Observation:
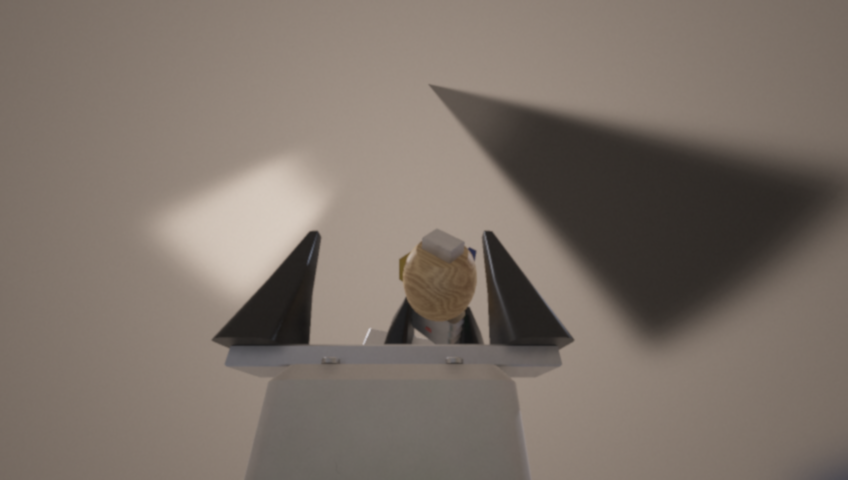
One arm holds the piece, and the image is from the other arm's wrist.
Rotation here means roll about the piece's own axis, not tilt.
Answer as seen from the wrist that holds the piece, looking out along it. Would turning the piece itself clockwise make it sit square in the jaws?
yes
